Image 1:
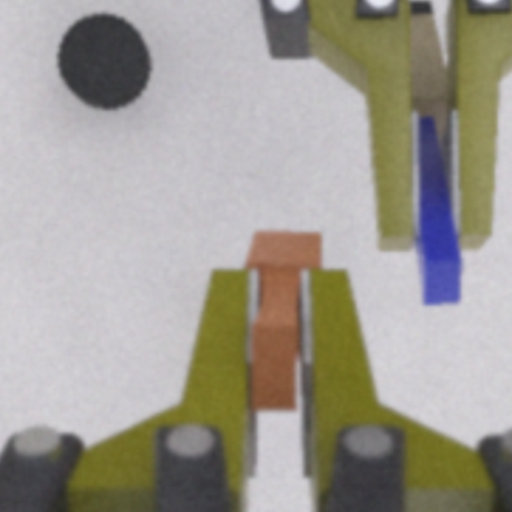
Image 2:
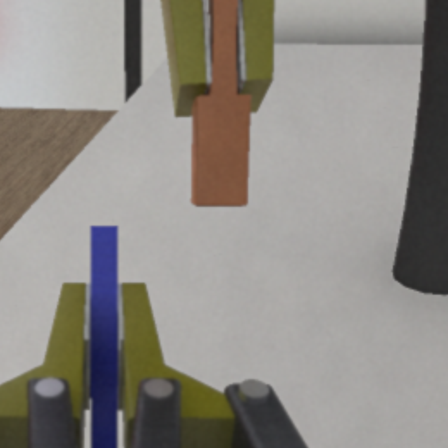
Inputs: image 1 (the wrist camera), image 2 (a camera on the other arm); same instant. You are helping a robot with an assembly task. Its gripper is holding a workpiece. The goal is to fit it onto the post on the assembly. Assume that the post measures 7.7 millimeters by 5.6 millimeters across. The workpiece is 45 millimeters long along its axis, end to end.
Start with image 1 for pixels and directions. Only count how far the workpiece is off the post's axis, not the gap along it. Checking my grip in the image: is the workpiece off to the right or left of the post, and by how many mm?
Left, 23.2 mm
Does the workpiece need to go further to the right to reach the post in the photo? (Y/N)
Y
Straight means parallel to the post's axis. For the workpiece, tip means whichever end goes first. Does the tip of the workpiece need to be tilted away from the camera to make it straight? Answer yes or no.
no
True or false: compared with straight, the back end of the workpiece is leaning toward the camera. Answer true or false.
true
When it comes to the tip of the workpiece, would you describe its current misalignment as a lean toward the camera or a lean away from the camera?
Away
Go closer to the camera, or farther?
Farther.
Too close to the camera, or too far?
Too close.
